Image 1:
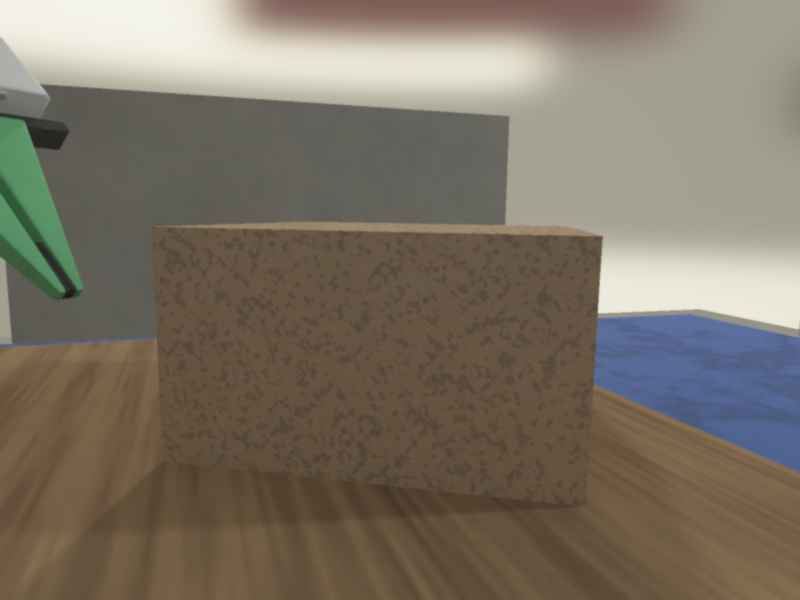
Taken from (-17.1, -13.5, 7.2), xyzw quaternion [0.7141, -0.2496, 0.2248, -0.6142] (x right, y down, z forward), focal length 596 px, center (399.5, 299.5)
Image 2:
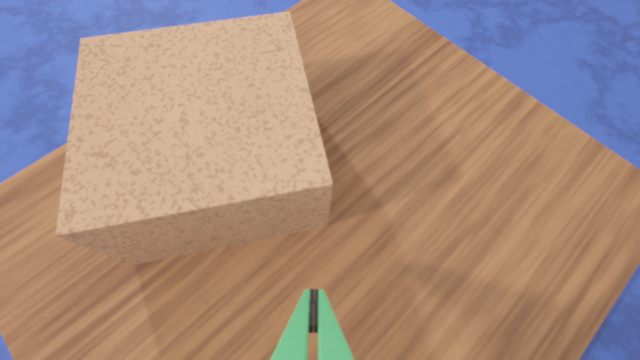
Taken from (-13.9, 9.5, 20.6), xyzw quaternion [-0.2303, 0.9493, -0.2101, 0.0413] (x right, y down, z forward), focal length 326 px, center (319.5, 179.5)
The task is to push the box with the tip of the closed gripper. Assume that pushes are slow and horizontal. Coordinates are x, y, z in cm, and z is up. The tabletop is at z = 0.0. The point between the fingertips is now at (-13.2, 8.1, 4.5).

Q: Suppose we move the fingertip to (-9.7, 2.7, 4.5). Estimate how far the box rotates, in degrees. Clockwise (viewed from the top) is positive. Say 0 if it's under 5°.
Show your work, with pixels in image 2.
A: The push goes from (314, 292) to (302, 171).
In image 2, it goes mostly up.
The center of mass is at (212, 138). Projected to the push's height, it's at (206, 128).
The push's line passes right of the center of mass.
Pushing up, right of the center of mass, turns it counterclockwise.
Answer: -11

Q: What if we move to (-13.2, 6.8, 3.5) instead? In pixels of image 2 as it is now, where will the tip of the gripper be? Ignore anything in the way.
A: (325, 271)

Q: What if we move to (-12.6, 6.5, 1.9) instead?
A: (316, 264)

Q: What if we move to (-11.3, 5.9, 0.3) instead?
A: (302, 252)

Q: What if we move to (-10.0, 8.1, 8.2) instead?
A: (239, 241)

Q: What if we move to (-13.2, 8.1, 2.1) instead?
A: (313, 297)

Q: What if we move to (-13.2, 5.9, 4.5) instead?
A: (334, 250)

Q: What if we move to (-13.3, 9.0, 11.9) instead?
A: (299, 297)
